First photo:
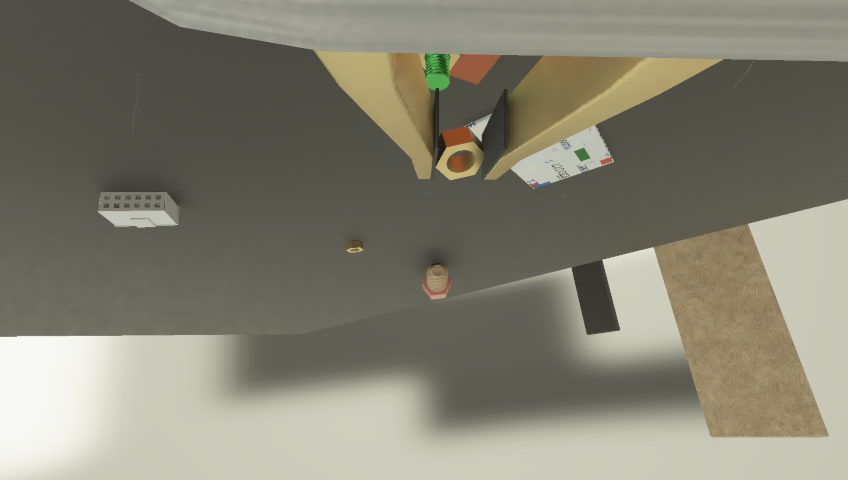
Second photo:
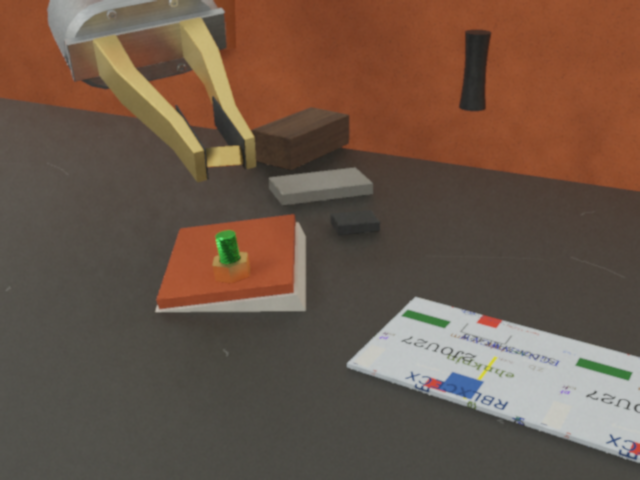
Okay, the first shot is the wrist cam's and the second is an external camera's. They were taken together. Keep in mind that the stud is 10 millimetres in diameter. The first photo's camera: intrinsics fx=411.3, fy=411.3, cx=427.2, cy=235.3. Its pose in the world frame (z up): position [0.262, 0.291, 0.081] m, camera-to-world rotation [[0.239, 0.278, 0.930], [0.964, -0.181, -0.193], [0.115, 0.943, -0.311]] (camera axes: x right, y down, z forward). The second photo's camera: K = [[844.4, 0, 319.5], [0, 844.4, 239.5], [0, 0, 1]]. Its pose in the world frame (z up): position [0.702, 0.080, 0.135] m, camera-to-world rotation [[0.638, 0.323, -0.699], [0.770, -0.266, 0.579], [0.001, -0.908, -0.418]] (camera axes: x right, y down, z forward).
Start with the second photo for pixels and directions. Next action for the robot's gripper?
Tilt the grasped hex nut's tail end 6° left and 18° toward the camera, pivoting on its leading end. Move the grasped hex nut 5.3 mm left and 4.6 mm toward the camera. Then guide it straight on.
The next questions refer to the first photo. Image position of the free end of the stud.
(437, 82)
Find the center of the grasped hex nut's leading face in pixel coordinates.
(455, 145)
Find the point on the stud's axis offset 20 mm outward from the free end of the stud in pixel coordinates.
(437, 124)
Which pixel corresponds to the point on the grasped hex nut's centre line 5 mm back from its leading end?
(458, 155)
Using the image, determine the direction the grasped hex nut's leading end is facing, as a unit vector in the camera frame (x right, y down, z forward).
[-0.18, -0.79, 0.59]
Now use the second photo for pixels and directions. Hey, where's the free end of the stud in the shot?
(225, 234)
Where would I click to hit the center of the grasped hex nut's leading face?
(224, 165)
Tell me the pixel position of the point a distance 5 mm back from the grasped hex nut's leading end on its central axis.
(223, 154)
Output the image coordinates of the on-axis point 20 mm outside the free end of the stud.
(217, 194)
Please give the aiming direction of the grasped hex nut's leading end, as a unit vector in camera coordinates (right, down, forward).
[0.07, 0.99, 0.11]
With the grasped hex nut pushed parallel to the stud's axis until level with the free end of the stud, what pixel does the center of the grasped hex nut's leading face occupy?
(235, 228)
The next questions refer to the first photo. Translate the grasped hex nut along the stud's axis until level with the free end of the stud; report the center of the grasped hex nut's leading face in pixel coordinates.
(453, 77)
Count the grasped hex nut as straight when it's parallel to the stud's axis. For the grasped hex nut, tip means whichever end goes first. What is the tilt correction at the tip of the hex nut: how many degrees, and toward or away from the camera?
15° toward the camera
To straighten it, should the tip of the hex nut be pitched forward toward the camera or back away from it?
The tip should be pitched forward toward the camera.
